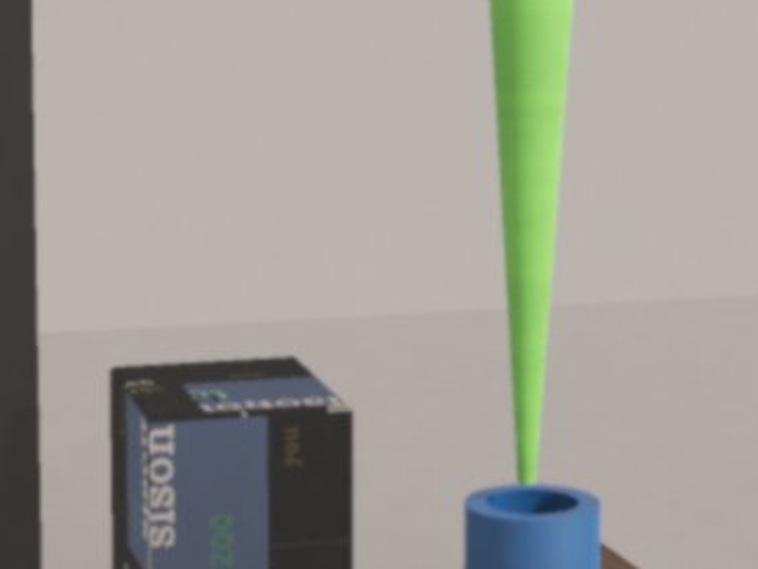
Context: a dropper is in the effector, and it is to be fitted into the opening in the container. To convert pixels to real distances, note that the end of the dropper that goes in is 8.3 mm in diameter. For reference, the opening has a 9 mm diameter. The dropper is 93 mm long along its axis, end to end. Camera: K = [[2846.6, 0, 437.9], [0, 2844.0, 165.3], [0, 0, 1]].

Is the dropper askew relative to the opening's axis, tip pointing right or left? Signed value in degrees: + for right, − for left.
0
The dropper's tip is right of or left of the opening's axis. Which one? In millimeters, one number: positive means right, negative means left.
-0.6
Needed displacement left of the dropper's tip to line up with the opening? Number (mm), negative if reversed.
-0.6
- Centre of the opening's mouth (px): (532, 501)
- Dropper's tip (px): (526, 481)
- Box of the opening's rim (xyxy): [485, 489, 579, 514]
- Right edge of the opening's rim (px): (579, 502)
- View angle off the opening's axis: 75 degrees
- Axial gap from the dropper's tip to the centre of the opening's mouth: 2.0 mm
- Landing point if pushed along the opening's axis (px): (526, 501)
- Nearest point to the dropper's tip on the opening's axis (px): (532, 481)
